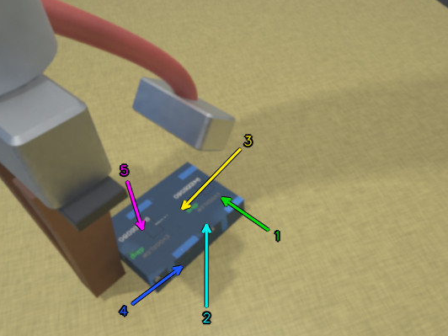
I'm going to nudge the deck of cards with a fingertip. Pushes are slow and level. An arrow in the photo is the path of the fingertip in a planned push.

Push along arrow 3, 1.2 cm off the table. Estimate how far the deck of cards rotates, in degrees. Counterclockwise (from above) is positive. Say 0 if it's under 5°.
0
